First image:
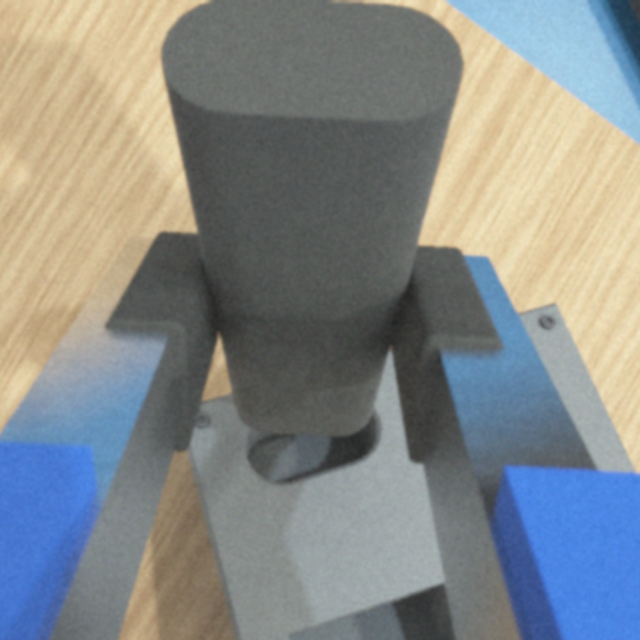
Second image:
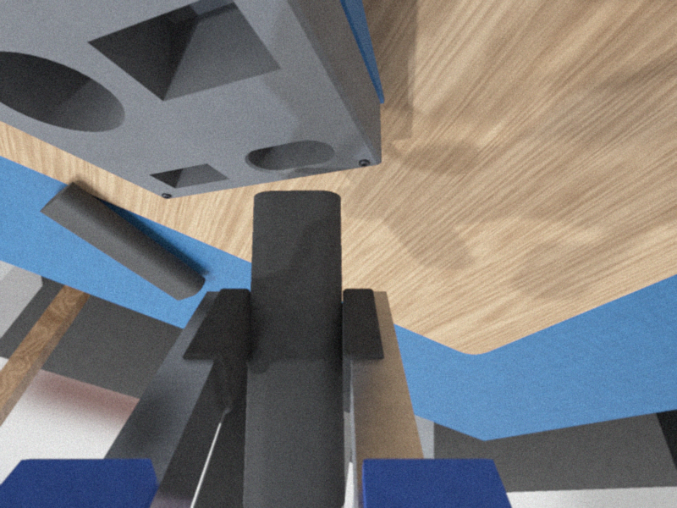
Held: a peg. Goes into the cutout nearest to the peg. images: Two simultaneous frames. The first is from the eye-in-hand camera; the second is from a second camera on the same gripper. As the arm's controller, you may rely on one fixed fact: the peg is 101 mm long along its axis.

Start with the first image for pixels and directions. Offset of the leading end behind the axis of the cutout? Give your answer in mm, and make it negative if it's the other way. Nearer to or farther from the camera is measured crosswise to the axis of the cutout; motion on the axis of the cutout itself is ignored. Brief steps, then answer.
The first image: leading end at (304, 400), cutout at (311, 436)
The second image: leading end at (297, 198), cutout at (290, 158)
Let g be the gap along the axis, d the offset away from the first image's camera, and s the offset to the right in the first image
s ≈ -2.5 mm
In the first image it looks 8.1 mm out along the axis: 0.28 g + 0.96 d + 0.02 s = 8.1
In the second image it looks 14.2 mm out along the axis: 0.88 g + 0.46 d + 0.05 s = 14.2
Solving: g = 14.0 mm, d = 4.4 mm
Answer: 4.4
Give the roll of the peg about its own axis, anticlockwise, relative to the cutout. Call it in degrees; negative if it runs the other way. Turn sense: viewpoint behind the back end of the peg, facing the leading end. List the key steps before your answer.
Across its leading end, its midline runs from (235, 397) to (373, 403)
Matched to the cutout, that would run from (237, 419) to (369, 381)
So it's rolled about 20° clockwise
Answer: -20
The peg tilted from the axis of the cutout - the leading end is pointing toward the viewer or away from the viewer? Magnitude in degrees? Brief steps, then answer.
If it were straight, the peg would be seen about 19° from end-on
It's seen about 21° from end-on
Its back end leans 21 - 19 = 2° away from the viewer, so its leading end points toward the viewer
Answer: 2° toward
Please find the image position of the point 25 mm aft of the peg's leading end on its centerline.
(305, 355)
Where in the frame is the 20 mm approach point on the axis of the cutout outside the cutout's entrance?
(314, 411)
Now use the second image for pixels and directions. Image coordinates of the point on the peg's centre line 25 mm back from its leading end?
(296, 264)
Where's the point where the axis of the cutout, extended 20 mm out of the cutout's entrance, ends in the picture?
(289, 209)
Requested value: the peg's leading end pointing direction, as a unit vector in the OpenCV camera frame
[-0.01, -0.98, 0.20]
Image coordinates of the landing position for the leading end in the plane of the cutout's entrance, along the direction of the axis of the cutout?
(298, 164)
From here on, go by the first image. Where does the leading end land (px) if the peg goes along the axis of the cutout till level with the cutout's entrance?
(303, 418)
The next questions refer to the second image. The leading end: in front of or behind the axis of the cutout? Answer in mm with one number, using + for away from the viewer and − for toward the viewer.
4.3
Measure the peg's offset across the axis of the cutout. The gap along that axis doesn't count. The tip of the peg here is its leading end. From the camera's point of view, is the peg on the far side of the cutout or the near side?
The far side
